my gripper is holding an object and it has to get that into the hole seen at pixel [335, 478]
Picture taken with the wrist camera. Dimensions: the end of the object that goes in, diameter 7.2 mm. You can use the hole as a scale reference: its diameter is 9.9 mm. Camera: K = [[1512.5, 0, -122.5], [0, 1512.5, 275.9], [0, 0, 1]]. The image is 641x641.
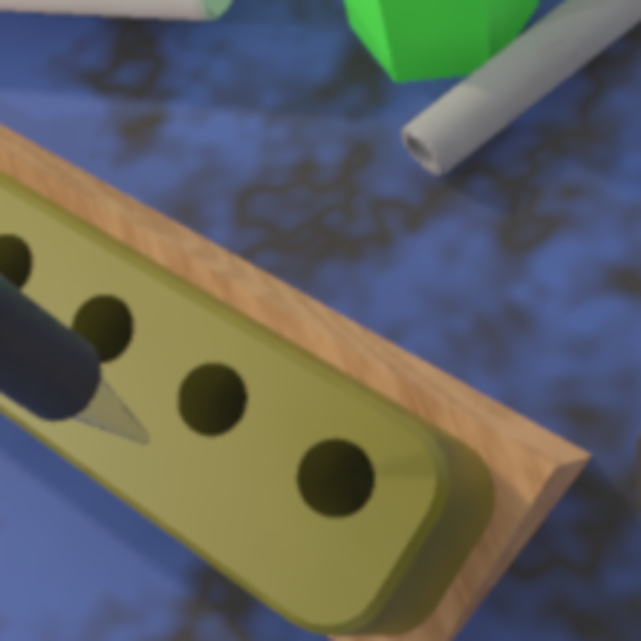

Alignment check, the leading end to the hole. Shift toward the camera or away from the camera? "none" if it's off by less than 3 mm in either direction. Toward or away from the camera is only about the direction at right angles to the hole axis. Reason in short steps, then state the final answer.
Leading end at (145, 438), hole at (335, 478)
Gap along the axis ≈ 19.7 mm
Pushed straight in, it lands at (213, 455)
Its miss has a component of 124.1 px away from the camera
Scale that way ≈ 7.63 px/mm
Offset = 124.1 / 7.63 = 16.3 mm
So: toward

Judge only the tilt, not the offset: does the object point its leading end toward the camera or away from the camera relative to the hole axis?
toward

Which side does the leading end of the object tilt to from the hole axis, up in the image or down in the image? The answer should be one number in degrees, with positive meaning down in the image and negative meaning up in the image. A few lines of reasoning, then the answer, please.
Leading end at (145, 438)
30 mm back along its center line: (22, 351)
If it were straight, that would be at (16, 406)
The difference has a component of 55.5 px up in the image
At about 9.61 px/mm, that's 55.5 / 9.61 = 5.8 mm
Its tail end leans asin(5.8 / 30) = 11° that way, so its leading end points down in the image
So: 11

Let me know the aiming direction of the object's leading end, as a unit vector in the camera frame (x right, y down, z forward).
[0.56, 0.38, 0.73]

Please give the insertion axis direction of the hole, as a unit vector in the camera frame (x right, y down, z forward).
[0.58, 0.19, 0.79]

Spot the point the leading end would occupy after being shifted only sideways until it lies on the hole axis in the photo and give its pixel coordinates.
(274, 462)

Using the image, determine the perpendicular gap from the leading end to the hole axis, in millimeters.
16.3 mm
